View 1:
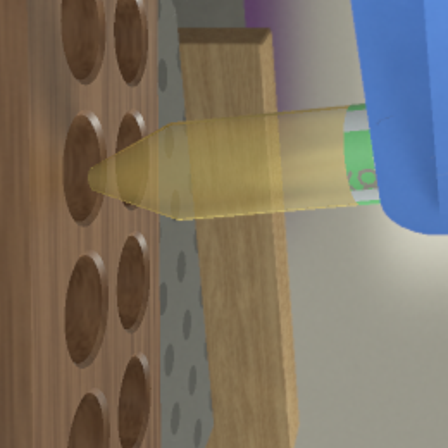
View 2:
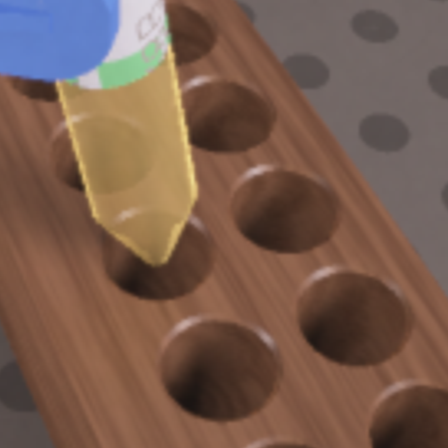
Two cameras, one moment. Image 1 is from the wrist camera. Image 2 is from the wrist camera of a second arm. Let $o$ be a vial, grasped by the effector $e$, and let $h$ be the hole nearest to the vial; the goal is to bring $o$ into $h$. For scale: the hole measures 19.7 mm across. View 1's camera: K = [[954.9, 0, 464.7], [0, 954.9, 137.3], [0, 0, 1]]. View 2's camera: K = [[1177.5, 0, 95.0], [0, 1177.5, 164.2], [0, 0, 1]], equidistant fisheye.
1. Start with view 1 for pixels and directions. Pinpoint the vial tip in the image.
[94, 178]

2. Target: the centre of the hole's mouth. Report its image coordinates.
[86, 168]

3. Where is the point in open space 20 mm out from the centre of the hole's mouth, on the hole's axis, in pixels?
[195, 168]

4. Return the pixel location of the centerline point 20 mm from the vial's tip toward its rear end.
[198, 169]

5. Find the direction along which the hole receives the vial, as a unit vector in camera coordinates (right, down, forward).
[-1.00, 0.00, -0.02]

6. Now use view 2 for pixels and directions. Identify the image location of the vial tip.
[156, 255]

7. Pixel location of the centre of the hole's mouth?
[156, 251]

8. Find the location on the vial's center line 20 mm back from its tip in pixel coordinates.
[139, 179]

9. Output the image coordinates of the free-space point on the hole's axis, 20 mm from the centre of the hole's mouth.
[159, 179]

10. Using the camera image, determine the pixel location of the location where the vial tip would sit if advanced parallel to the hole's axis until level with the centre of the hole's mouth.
[156, 260]

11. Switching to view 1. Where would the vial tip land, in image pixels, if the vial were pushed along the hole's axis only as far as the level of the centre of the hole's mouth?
[84, 178]

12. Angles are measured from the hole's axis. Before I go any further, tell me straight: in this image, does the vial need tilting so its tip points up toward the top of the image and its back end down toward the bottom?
Yes

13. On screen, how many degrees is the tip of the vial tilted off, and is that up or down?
5°, down

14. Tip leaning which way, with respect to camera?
Away from the camera.

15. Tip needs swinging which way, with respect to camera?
Toward the camera.

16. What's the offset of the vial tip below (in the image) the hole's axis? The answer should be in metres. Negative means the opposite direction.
0.0020

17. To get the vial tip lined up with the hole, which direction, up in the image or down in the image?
up
